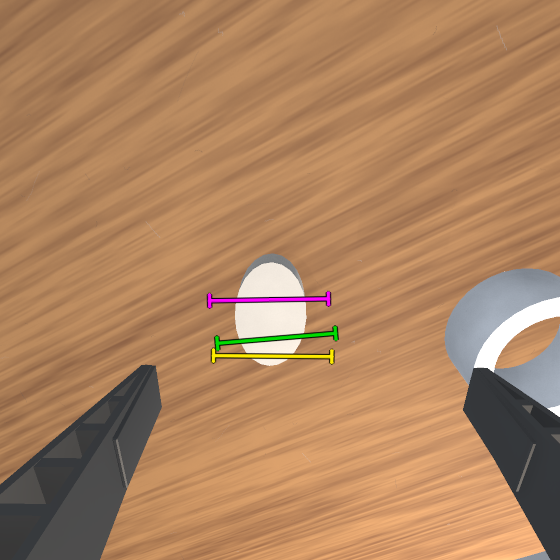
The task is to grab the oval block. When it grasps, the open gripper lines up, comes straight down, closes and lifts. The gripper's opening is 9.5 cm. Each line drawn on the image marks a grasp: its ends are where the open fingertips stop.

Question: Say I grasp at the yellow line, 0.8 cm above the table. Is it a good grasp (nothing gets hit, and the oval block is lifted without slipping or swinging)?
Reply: No
